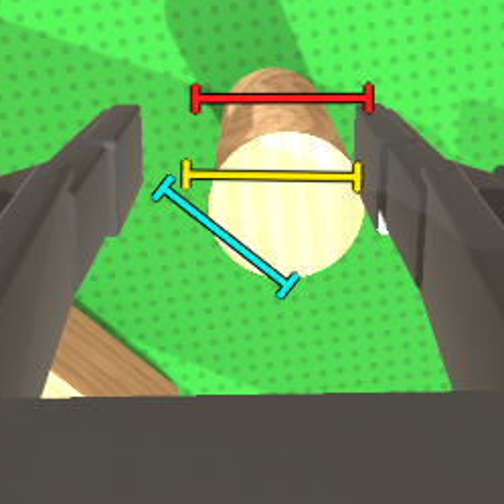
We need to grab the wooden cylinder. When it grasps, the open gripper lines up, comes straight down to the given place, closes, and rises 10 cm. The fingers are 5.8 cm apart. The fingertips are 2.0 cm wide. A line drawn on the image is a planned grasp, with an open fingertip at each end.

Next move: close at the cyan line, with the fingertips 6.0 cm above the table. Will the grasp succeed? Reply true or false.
false
